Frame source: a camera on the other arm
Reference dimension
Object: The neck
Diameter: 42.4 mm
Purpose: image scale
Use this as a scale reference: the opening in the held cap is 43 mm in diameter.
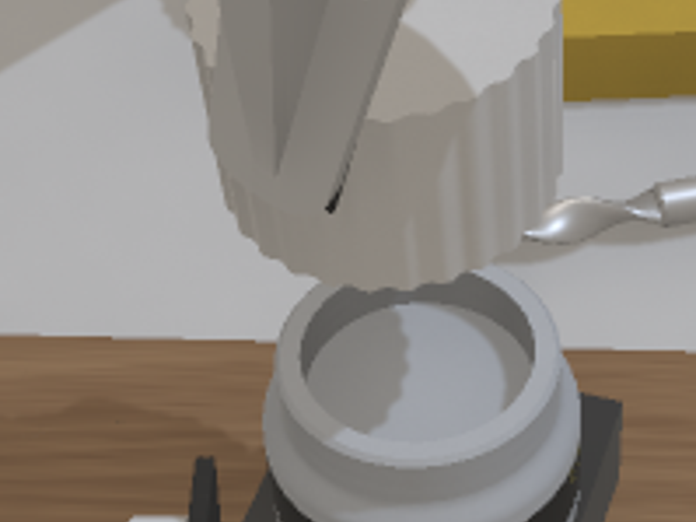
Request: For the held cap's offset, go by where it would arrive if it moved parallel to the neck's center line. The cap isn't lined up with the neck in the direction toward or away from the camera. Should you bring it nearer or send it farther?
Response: Nearer
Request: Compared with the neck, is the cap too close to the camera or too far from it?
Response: Too far
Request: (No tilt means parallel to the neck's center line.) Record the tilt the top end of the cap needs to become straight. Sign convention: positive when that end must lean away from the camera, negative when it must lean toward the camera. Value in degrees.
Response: 3°
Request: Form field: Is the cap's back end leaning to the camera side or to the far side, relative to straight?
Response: The back end leans 3° to the camera side.
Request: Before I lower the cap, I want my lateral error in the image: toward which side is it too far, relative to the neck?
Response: The left.
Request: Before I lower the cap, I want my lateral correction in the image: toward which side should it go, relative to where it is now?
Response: The right.
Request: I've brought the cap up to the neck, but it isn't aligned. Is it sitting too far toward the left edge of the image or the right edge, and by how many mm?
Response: The left edge, 2 mm
